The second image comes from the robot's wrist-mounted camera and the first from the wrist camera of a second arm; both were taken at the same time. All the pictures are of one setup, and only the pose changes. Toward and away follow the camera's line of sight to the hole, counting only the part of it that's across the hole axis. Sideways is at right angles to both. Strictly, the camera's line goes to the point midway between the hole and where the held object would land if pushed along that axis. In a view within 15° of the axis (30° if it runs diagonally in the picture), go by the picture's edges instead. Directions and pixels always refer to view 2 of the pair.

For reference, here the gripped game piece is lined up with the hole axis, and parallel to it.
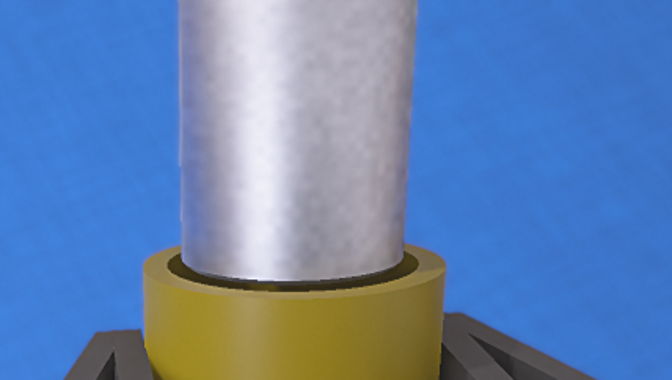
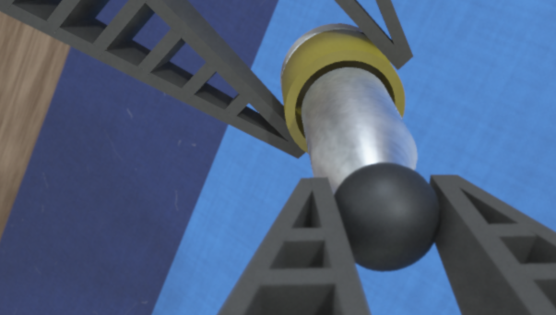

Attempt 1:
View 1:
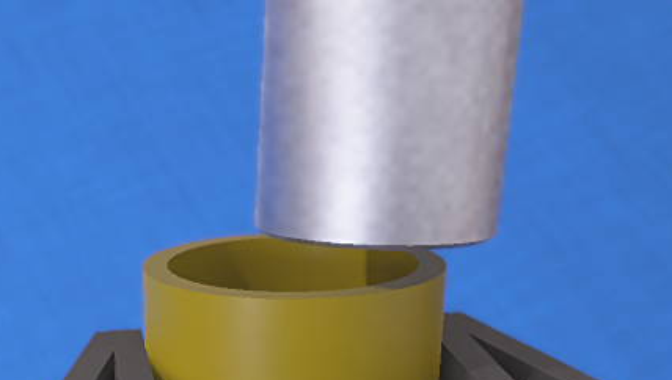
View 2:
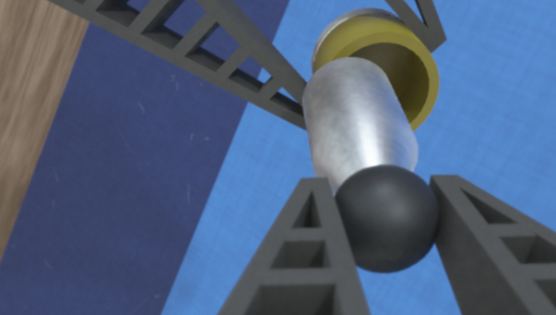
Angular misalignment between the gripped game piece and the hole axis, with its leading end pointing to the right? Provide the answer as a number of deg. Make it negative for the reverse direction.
2
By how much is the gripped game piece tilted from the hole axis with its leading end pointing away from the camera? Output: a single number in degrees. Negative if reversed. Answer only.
-3
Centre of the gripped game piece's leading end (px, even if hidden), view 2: (346, 99)
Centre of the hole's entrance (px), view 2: (379, 92)
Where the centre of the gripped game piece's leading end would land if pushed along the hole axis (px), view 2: (344, 93)
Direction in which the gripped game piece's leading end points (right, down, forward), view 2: [0.00, -0.60, 0.80]

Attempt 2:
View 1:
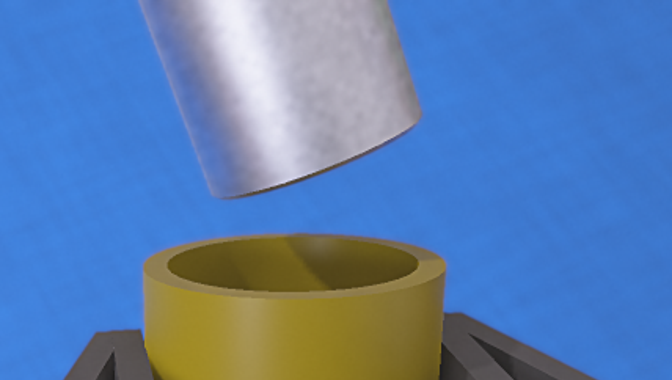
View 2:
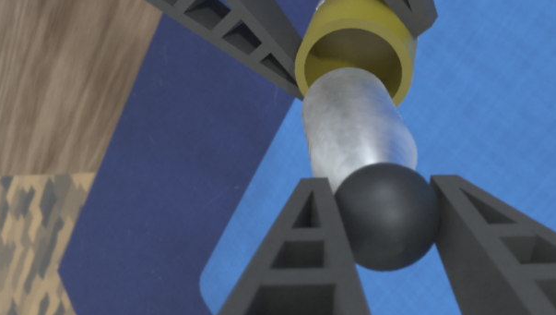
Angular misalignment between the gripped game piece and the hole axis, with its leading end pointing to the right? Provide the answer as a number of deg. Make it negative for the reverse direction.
-14
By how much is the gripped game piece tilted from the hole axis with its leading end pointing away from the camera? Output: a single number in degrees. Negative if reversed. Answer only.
15
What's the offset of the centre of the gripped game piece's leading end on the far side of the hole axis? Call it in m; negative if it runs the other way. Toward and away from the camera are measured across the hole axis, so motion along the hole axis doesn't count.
0.0041
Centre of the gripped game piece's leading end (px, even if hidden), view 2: (345, 109)
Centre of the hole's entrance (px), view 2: (352, 73)
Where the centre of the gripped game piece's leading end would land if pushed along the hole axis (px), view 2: (350, 88)
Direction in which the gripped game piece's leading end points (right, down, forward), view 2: [-0.01, -0.54, 0.84]
